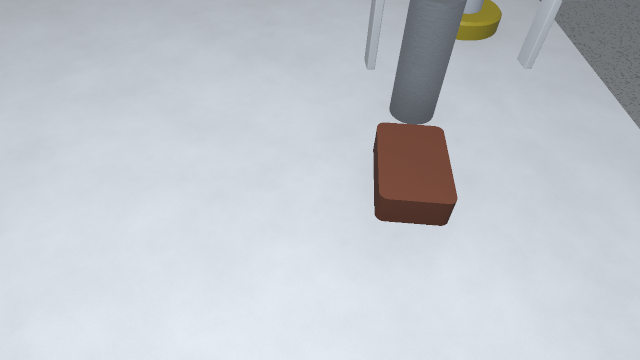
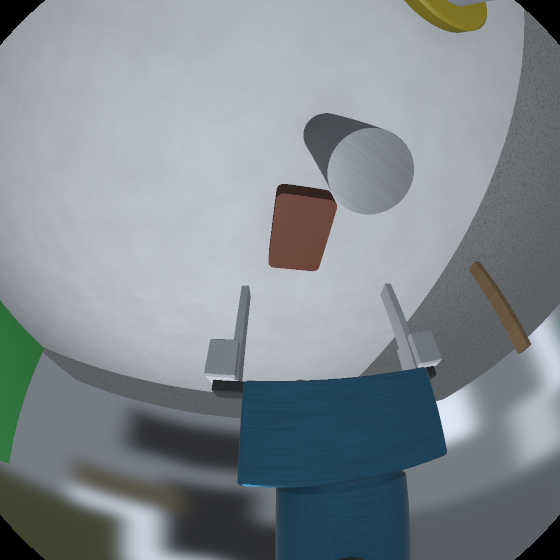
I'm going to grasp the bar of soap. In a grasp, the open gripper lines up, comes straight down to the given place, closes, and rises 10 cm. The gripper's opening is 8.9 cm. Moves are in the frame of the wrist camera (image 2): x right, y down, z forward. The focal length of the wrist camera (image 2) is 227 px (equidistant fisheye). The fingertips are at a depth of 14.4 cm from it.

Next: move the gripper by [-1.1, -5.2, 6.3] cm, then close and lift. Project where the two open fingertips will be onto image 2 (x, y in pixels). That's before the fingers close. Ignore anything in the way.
[247, 232] and [342, 231]

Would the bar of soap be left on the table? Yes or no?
No

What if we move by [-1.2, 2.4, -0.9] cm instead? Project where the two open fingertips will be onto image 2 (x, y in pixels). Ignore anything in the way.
[229, 331] and [370, 328]

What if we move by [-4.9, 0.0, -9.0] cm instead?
[77, 301] and [363, 305]

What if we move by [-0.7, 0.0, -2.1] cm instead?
[232, 293] and [387, 290]

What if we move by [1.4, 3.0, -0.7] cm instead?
[270, 339] and [401, 332]
